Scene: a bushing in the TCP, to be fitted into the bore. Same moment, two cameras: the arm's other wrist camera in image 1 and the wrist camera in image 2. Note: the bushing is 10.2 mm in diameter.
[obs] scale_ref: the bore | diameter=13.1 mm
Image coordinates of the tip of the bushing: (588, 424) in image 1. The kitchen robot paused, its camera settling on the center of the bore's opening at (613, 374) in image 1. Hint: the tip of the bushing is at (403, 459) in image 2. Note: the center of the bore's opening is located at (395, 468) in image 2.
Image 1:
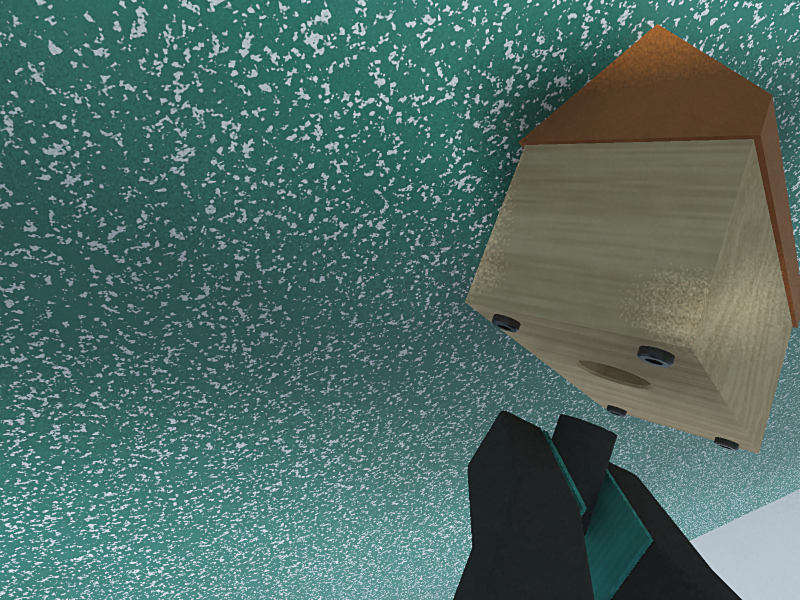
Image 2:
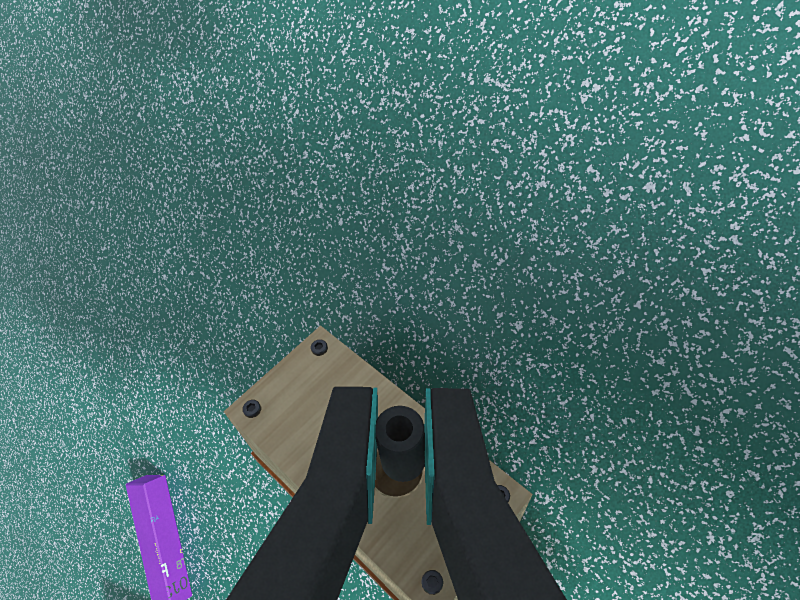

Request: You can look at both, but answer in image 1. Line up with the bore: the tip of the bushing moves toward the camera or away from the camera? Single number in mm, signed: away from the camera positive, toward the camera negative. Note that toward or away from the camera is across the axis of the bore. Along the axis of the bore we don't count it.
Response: 2
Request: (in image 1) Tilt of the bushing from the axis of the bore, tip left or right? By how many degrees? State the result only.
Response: 0°
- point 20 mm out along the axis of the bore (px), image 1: (579, 479)
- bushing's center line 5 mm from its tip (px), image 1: (579, 451)
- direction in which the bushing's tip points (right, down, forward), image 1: [0.37, -0.91, 0.18]
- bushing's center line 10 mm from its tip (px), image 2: (401, 443)
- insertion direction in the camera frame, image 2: [0.06, 0.58, 0.81]
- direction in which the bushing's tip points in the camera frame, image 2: [0.05, 0.58, 0.81]
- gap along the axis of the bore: 11 mm
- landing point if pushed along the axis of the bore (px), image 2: (405, 474)
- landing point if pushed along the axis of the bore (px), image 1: (605, 369)
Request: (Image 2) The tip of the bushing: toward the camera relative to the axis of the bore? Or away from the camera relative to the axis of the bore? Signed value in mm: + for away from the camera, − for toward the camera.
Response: -2
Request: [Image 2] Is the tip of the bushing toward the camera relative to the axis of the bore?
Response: yes
